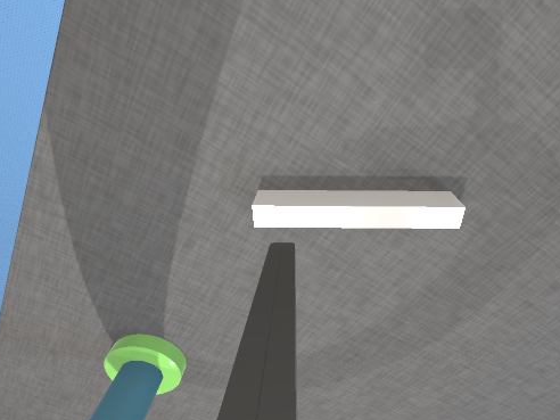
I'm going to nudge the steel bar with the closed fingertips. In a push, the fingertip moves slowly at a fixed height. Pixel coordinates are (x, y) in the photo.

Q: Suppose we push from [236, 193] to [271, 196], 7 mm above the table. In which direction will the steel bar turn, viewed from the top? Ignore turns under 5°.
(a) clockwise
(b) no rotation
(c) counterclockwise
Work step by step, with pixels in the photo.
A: In the photo, it goes mostly right.
The center of mass is at [355, 208]. Projected to the push's height, it's at [354, 204].
The push's line passes through the center of mass.
Pushing right, through the center of mass, slides it with almost no turn.
Answer: b
